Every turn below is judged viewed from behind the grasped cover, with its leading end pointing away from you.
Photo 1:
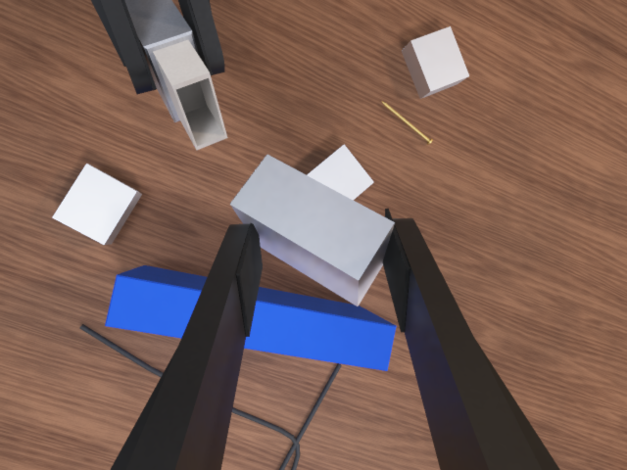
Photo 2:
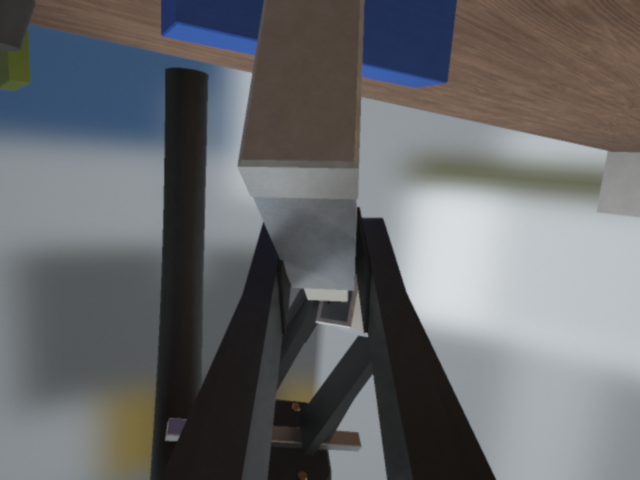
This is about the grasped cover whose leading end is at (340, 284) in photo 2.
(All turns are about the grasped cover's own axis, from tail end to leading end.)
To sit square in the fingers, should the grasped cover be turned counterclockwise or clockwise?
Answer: clockwise
